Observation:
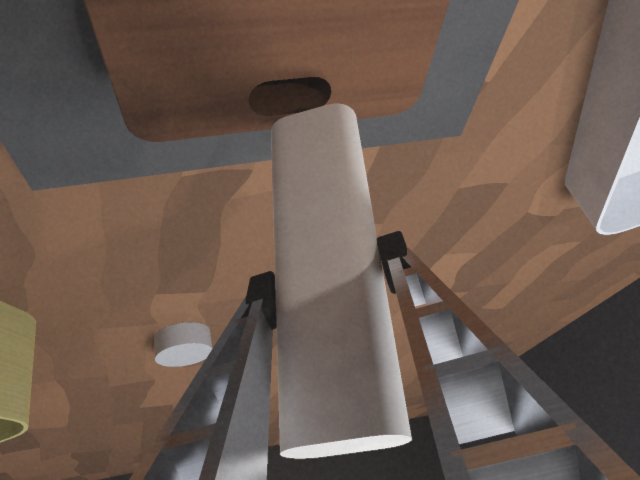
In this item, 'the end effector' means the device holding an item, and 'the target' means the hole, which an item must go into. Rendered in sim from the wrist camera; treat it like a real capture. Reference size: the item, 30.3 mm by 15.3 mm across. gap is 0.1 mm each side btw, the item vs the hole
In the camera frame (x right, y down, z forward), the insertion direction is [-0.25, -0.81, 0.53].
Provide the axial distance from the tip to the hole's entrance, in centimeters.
1.61 cm
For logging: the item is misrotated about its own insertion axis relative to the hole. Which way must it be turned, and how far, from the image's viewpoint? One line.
clockwise 21 degrees
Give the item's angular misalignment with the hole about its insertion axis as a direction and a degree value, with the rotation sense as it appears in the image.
anticlockwise 21 deg
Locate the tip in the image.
(313, 126)
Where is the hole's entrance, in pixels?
(290, 97)
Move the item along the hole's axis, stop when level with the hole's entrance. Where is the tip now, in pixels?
(302, 96)
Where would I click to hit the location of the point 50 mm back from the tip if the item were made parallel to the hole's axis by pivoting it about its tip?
(354, 244)
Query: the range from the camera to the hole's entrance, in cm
18.2 cm
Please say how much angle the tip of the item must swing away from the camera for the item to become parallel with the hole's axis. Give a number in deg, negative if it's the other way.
-3
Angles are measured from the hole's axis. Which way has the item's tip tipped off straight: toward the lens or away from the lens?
Away from the lens, by 3°.
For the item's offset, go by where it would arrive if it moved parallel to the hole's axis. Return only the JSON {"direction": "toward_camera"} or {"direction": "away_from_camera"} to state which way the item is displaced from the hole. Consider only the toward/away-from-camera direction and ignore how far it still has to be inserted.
{"direction": "away_from_camera"}
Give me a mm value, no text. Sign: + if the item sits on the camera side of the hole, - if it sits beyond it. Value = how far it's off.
-1.7
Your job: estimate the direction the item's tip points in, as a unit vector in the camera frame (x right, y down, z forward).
[-0.08, -0.83, 0.55]
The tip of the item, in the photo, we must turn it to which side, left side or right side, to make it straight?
left
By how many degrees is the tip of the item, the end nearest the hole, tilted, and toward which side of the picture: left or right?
9° to the right
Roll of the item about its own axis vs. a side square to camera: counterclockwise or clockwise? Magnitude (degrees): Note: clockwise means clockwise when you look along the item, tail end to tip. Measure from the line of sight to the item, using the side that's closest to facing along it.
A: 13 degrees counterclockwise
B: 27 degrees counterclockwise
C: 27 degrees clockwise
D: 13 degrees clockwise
A
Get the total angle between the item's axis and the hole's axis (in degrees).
10 degrees
